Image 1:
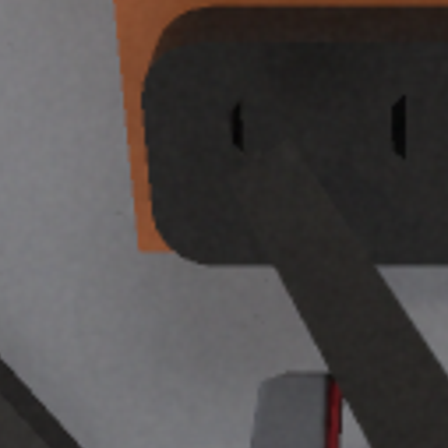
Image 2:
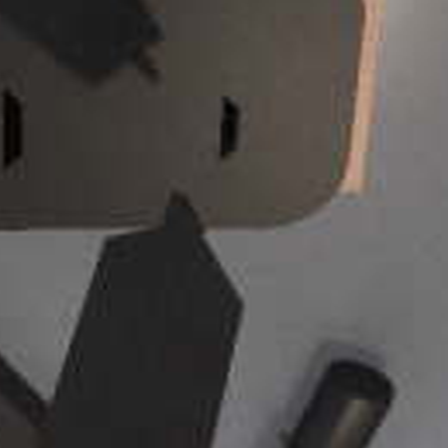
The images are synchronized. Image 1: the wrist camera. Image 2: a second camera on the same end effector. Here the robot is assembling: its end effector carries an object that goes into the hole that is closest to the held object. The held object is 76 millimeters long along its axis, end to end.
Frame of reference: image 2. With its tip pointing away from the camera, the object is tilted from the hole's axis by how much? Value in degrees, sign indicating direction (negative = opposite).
-4
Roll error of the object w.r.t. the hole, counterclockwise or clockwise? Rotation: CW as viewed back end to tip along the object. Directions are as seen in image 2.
Counterclockwise
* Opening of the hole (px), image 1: x=236, y=128
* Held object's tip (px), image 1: x=267, y=169
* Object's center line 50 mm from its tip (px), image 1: x=372, y=343
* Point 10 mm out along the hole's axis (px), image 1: x=228, y=164
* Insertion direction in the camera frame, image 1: [0.01, -0.48, 0.88]
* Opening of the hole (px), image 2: x=230, y=129
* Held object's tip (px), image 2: x=191, y=211
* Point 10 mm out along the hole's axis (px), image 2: x=243, y=193
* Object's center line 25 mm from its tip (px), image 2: x=129, y=434
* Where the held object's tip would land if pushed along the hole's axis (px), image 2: x=178, y=132
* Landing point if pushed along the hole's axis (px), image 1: x=274, y=125
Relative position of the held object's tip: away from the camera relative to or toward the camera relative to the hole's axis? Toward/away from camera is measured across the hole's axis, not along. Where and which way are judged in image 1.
Toward
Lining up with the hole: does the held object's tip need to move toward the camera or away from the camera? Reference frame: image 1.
Away
